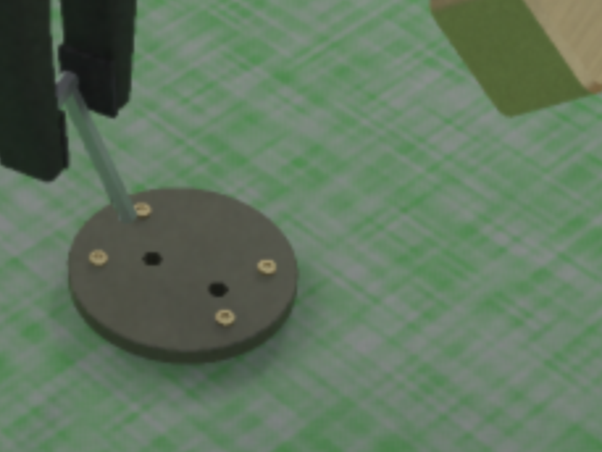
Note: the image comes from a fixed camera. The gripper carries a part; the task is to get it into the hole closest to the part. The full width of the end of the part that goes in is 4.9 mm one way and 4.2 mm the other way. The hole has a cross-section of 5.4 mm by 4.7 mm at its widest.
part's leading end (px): [129, 217]
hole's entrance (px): [152, 258]
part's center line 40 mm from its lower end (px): [72, 99]
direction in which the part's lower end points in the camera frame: [0.38, 0.78, 0.50]
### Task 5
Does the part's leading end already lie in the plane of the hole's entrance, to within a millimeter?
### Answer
no
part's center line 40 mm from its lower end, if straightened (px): [130, 93]
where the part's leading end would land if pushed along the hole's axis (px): [128, 256]
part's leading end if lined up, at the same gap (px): [153, 220]
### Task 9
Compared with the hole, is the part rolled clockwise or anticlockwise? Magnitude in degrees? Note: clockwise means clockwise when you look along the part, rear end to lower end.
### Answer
Can't tell exactly from this view: probably between 23° clockwise and 21° anticlockwise. I'd look again from closer, or from another side.
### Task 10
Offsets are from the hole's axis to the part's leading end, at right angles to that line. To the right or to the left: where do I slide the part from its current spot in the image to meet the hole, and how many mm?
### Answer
To the right, 5.9 mm
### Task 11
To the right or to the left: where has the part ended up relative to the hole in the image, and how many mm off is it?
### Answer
To the left, 5.9 mm
